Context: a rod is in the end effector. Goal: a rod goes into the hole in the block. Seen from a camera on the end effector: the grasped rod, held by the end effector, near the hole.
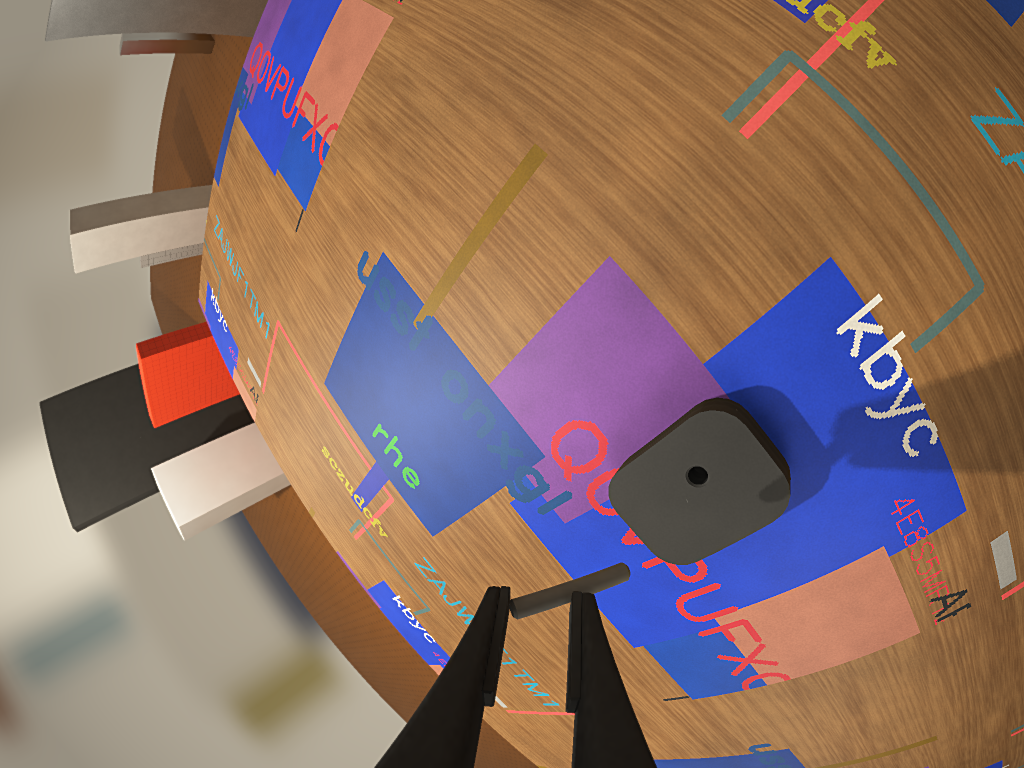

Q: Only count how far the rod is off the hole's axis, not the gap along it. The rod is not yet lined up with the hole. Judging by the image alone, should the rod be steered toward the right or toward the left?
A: Toward the right

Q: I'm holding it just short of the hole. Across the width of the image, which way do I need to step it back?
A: To the right.

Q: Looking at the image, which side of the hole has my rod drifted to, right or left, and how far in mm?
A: Left, 6.6 mm

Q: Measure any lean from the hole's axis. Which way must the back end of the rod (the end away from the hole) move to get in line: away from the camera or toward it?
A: Toward it

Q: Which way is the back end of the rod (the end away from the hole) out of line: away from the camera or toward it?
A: Away from the camera

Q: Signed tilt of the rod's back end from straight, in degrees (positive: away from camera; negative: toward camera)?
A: +11°

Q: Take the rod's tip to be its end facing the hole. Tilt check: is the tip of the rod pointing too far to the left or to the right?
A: right

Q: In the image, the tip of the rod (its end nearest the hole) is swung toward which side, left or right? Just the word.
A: right

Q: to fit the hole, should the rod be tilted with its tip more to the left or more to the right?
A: left

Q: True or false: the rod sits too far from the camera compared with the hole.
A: True

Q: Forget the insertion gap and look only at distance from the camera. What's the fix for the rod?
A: Move it toward the camera.
